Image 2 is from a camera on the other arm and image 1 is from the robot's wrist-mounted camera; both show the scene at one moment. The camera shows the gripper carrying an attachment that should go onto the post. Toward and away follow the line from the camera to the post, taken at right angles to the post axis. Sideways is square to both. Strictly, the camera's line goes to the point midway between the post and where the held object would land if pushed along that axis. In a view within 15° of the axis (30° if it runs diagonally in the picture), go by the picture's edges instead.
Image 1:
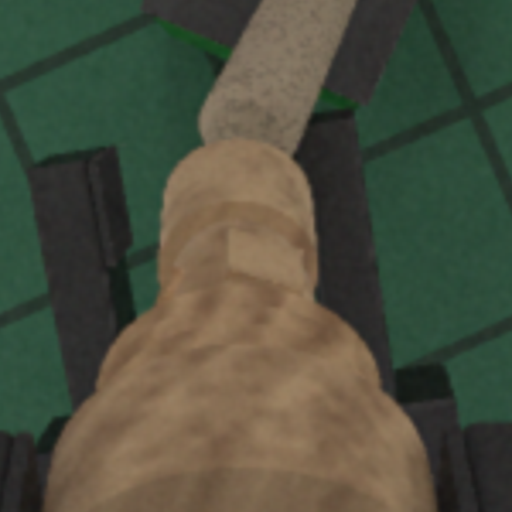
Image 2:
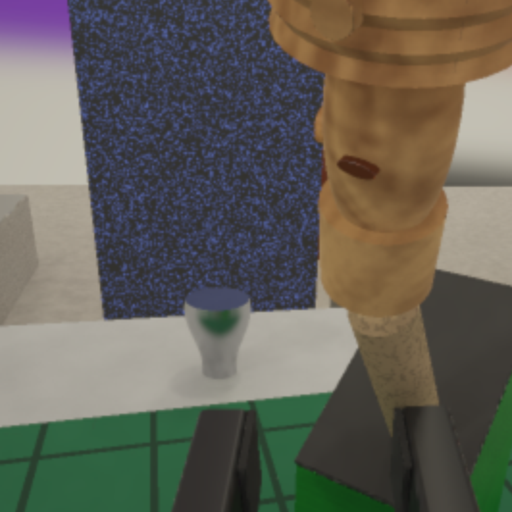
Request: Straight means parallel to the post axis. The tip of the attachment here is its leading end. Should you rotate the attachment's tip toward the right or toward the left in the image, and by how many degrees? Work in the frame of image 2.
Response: Toward the right, 14.0°
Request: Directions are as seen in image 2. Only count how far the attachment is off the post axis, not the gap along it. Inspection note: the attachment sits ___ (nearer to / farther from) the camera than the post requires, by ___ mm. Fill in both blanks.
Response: Nearer to, 4.5 mm
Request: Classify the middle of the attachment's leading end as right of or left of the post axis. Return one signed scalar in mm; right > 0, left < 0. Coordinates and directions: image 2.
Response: +0.6
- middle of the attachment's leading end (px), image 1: (237, 203)
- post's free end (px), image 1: (246, 135)
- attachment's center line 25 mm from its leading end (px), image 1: (238, 292)
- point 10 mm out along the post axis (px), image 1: (231, 166)
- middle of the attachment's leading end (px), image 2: (376, 274)
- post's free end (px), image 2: (380, 301)
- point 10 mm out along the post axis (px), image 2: (372, 272)
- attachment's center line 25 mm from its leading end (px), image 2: (385, 173)
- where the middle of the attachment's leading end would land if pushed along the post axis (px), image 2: (387, 315)
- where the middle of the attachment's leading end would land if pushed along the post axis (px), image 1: (258, 158)
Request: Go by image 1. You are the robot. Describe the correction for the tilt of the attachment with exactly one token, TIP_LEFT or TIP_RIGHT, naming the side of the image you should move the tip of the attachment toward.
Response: TIP_RIGHT
